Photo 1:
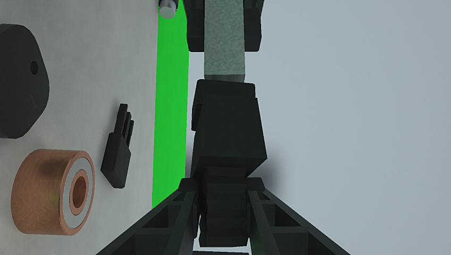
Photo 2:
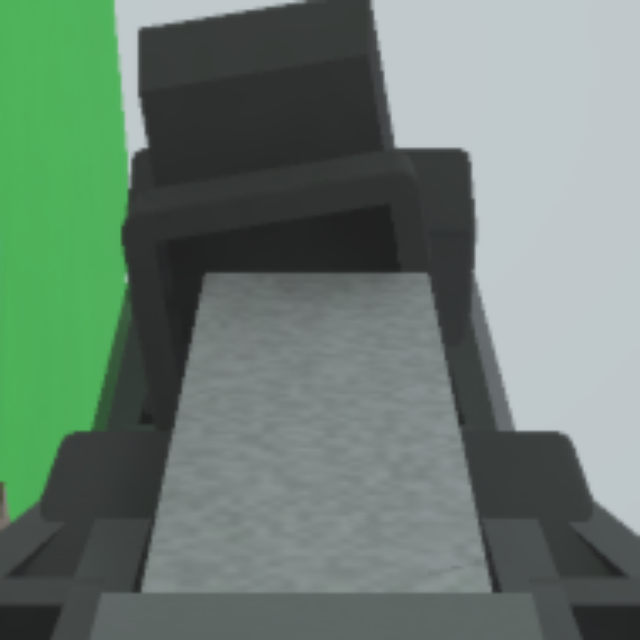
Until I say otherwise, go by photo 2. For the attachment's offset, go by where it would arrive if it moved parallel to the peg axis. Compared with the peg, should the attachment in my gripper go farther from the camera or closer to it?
It should go farther from the camera.
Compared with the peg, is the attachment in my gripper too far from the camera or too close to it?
It's too close to the camera.
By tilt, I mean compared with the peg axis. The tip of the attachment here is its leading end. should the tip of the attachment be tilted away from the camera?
yes
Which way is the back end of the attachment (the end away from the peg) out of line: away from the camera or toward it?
Away from the camera
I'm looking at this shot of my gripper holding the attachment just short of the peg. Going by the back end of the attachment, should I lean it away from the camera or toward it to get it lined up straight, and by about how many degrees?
Toward the camera, 3.8°
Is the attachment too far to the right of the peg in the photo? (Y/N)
N
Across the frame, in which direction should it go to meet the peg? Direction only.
right
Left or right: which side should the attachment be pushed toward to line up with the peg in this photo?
right
